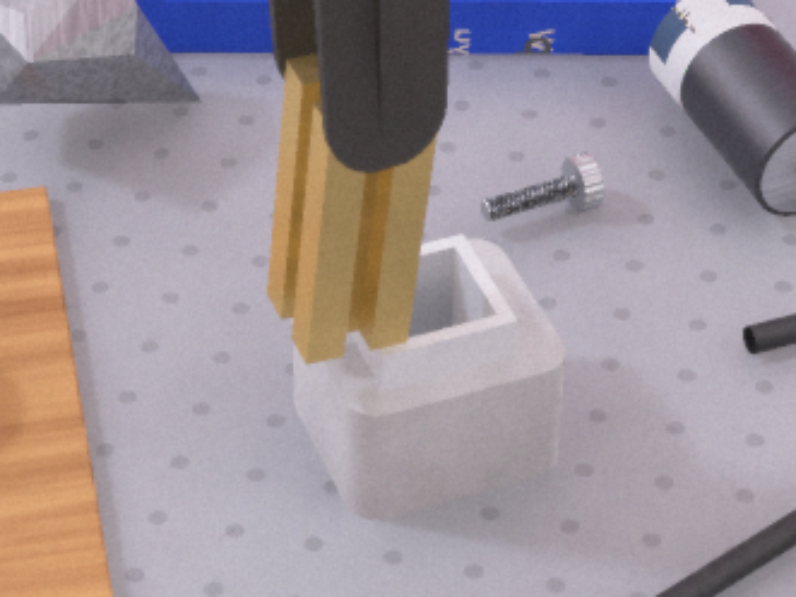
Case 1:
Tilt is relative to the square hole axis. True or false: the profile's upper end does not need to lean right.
true
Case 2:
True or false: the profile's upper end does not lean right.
false
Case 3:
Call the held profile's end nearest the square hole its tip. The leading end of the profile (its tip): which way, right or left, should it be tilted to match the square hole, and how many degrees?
Right, 5.3°
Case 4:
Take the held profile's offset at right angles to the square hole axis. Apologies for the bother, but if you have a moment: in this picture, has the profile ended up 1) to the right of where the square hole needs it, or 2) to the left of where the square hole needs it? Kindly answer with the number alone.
2
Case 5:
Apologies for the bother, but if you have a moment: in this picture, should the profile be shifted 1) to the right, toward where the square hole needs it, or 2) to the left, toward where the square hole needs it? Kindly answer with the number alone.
1
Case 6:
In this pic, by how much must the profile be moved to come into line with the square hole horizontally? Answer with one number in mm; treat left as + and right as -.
-16.1 mm
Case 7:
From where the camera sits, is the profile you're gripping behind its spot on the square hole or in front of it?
In front
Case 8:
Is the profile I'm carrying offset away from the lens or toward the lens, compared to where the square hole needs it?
It's offset toward the lens.
